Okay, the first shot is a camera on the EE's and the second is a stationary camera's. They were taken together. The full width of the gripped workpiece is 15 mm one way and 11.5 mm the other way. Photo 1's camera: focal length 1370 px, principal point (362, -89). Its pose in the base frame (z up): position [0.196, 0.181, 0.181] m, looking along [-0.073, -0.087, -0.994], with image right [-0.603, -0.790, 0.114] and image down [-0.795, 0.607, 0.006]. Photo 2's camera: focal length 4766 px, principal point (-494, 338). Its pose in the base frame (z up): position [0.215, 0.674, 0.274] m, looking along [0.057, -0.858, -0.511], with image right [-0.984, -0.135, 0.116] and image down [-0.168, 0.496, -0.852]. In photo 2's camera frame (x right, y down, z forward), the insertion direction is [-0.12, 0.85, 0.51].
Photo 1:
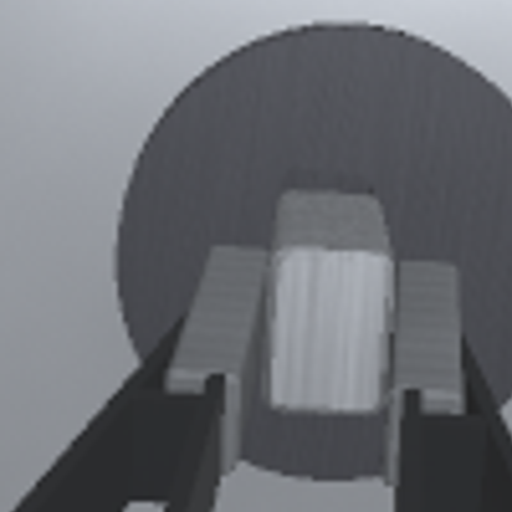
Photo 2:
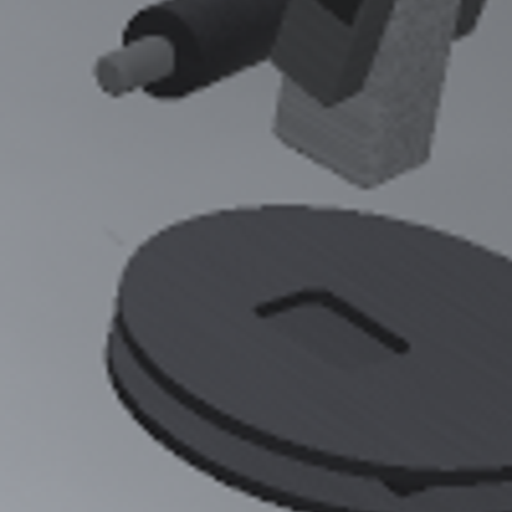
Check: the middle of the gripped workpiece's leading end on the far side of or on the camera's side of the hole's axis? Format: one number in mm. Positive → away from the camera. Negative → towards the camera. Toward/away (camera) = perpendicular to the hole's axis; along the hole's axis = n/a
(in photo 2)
0.2
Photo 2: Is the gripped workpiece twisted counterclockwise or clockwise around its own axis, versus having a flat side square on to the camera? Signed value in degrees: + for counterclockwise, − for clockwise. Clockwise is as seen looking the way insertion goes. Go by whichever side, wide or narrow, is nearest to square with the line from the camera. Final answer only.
-35.6
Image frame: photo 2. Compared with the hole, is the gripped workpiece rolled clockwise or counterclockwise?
counterclockwise
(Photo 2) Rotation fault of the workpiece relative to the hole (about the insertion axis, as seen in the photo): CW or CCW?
CCW
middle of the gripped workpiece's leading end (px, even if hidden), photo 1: (325, 258)
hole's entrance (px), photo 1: (319, 232)
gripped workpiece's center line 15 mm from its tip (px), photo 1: (327, 298)
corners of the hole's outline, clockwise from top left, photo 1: (280, 165), (375, 176), (359, 298), (264, 288)
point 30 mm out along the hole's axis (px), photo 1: (343, 300)
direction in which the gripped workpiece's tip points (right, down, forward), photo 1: [-0.04, -0.01, 1.00]
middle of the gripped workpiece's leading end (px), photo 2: (349, 151)
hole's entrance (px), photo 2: (331, 328)
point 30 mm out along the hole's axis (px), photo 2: (387, 97)
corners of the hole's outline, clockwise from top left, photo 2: (246, 308), (319, 284), (417, 348), (343, 373)
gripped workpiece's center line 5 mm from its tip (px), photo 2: (356, 113)
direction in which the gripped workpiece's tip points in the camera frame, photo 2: [-0.06, 0.83, 0.56]
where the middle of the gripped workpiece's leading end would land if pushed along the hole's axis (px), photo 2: (308, 322)
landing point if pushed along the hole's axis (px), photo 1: (310, 213)
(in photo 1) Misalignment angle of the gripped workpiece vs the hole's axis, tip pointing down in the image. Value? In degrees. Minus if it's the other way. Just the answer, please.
-0.1
